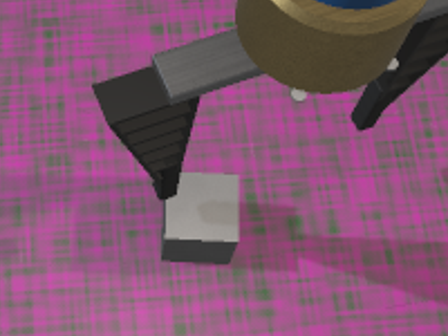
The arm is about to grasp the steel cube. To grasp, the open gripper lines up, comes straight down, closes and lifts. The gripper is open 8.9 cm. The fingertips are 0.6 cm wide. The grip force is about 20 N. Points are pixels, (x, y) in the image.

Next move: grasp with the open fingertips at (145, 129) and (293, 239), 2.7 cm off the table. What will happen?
It slips out as the fingers close.
